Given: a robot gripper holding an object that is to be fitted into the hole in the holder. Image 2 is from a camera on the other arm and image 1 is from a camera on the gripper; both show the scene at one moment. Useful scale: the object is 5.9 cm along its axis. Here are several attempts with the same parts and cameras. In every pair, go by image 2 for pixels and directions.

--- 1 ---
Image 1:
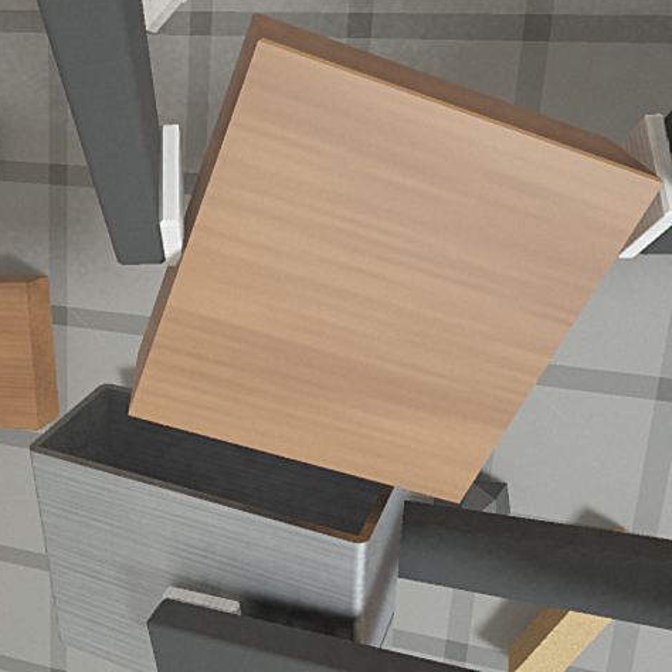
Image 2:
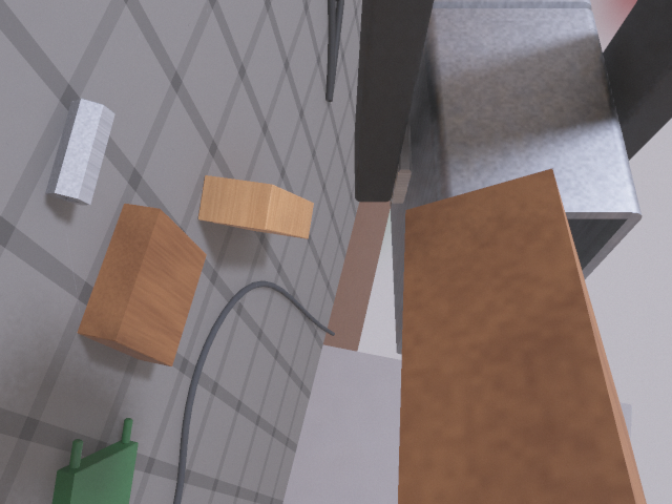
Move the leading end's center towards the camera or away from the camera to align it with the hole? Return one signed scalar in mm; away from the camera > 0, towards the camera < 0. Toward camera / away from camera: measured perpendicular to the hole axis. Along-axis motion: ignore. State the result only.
14.9
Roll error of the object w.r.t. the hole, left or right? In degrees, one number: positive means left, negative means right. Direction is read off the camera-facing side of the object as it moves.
26
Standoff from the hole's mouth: 10.2 mm

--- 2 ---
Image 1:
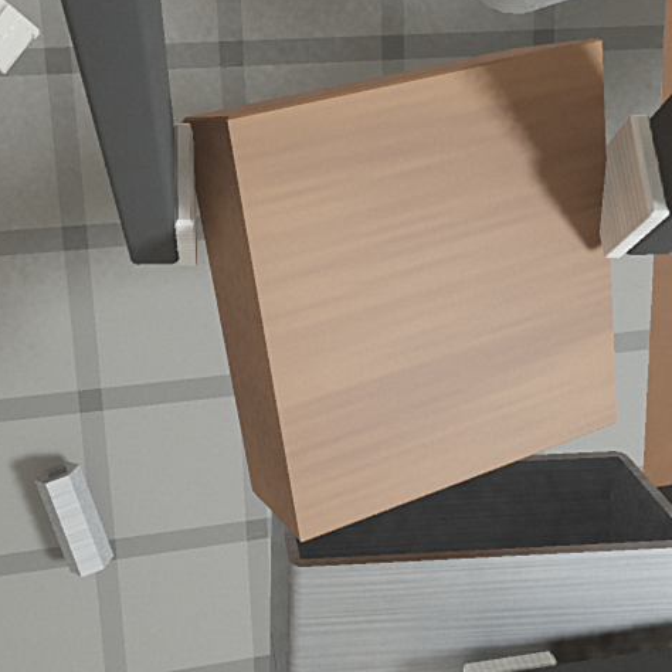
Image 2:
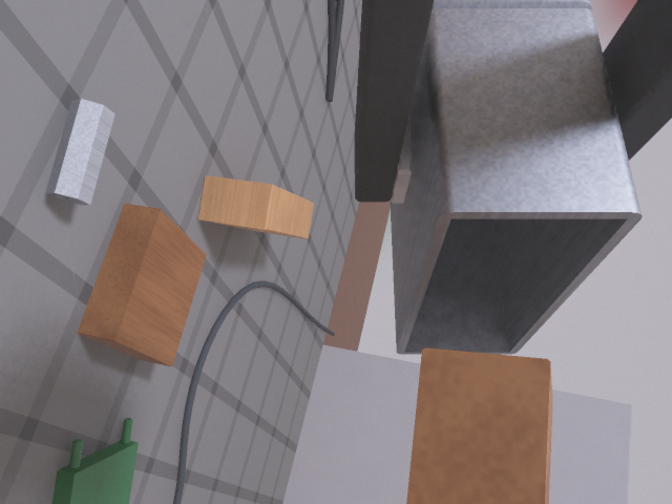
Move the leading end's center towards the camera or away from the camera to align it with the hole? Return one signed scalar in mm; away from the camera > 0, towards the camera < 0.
-8.8
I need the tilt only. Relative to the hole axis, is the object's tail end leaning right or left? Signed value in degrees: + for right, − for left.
-10
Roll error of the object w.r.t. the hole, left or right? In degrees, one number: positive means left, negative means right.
18
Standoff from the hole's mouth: 11.4 mm

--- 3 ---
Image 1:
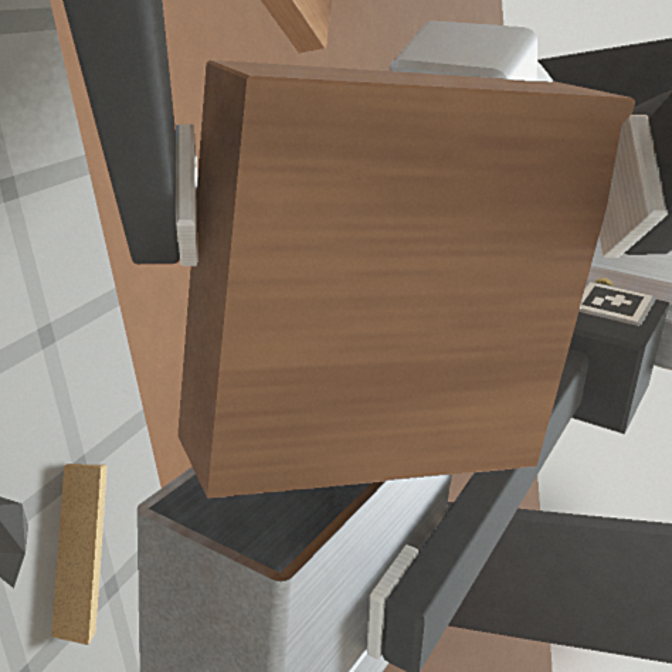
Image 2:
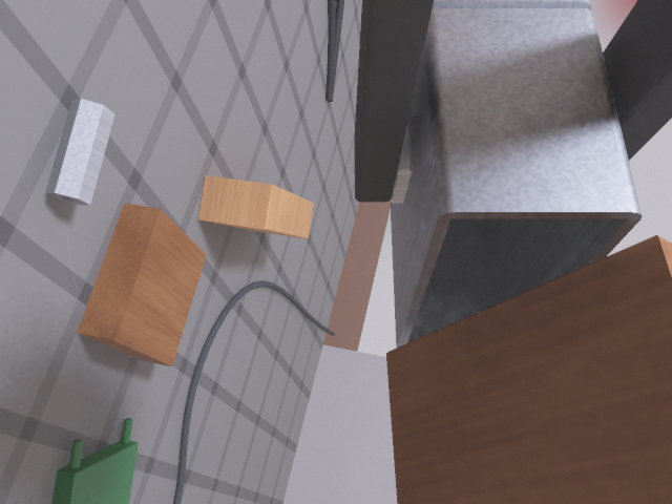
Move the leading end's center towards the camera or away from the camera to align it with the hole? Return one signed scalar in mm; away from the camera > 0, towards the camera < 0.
-2.6
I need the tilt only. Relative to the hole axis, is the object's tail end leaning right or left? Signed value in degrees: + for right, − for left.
3
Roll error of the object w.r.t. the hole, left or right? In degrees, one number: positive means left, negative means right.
-37
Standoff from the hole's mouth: 2.0 mm

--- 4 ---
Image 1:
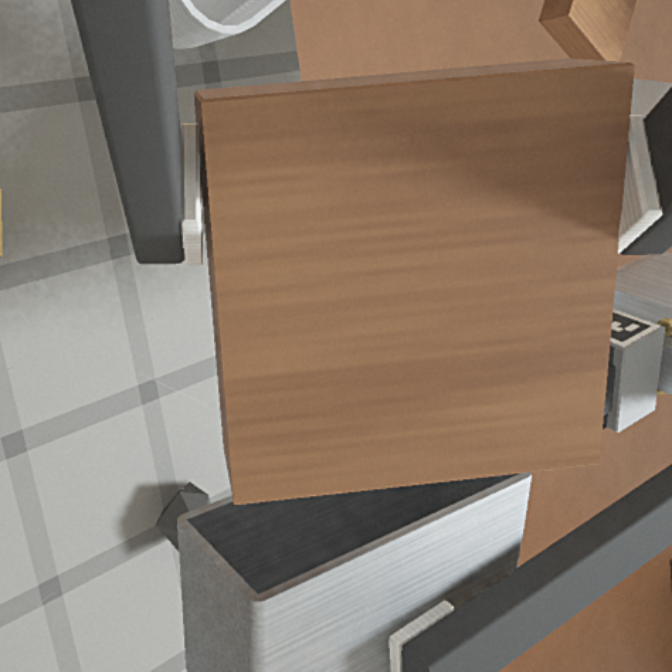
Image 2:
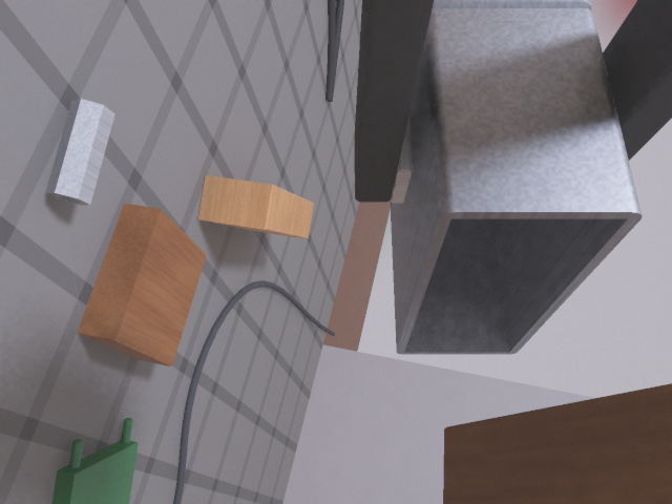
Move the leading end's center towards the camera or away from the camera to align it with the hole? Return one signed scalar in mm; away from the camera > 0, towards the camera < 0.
-10.1
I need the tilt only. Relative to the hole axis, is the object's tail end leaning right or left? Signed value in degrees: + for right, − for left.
-5
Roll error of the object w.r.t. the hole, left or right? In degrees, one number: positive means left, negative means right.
-27
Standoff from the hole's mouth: 18.6 mm

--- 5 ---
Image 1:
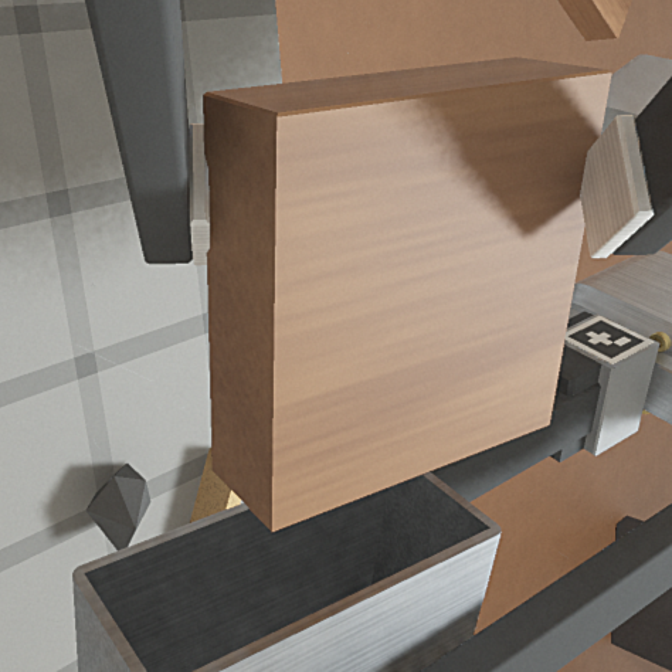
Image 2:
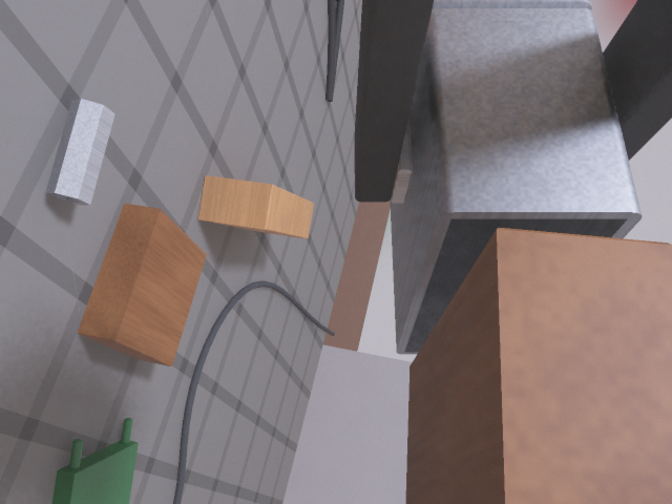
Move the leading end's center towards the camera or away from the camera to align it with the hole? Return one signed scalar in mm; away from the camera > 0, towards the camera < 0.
19.9
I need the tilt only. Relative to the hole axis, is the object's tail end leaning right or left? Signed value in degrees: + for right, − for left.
-5
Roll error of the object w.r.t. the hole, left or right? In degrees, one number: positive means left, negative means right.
-3
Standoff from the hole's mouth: 10.2 mm

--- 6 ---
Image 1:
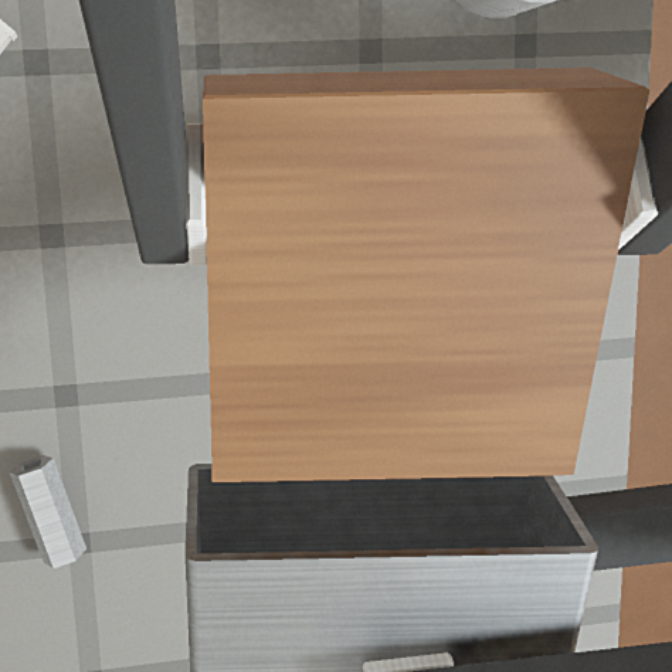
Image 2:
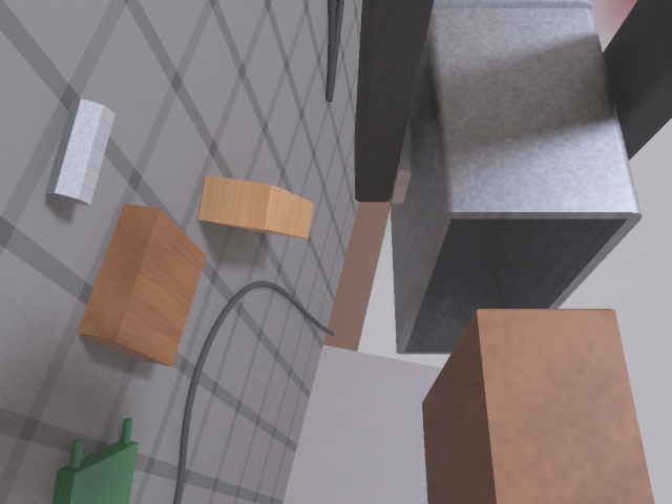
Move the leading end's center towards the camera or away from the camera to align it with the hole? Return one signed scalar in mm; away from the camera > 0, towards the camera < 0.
0.0
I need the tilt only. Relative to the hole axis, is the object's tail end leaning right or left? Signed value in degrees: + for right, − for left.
0
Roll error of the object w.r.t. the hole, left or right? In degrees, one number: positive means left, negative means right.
0
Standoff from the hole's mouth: 11.3 mm
